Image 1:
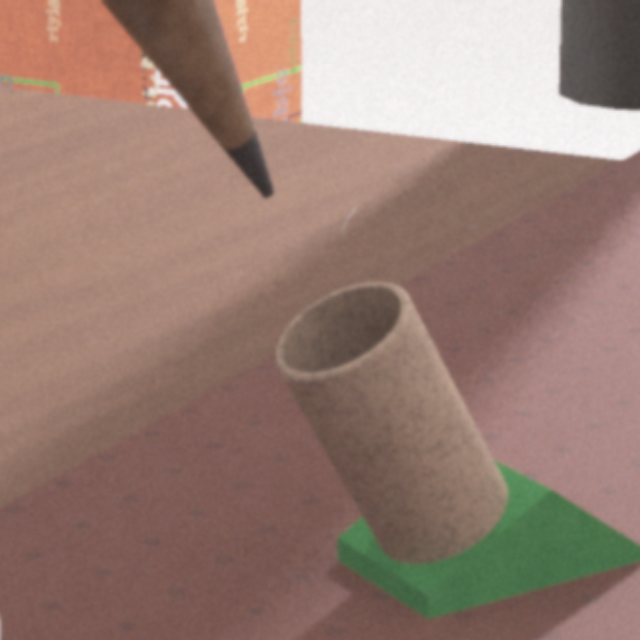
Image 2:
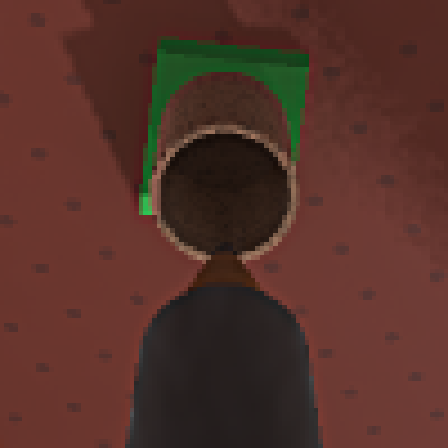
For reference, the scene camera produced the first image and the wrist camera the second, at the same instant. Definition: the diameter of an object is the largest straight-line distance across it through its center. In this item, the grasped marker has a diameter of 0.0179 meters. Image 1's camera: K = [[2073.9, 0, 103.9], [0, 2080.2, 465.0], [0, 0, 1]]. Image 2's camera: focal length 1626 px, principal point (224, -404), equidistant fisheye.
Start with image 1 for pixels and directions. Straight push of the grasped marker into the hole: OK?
Yes. It's lined up and straight, so slide it straight in.

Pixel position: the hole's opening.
(340, 328)

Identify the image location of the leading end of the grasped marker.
(269, 194)

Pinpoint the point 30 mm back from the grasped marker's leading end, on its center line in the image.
(170, 13)

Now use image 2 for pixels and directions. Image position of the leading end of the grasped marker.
(224, 248)

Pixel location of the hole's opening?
(224, 195)

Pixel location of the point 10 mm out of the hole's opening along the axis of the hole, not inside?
(224, 215)

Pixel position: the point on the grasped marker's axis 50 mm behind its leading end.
(224, 400)

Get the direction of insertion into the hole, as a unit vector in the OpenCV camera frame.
[0.00, 0.08, 1.00]

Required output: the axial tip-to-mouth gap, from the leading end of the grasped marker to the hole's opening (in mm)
24.3 mm

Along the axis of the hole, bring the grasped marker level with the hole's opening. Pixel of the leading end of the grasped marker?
(224, 196)

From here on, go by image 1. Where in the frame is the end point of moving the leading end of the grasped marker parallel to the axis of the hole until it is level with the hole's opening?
(341, 327)
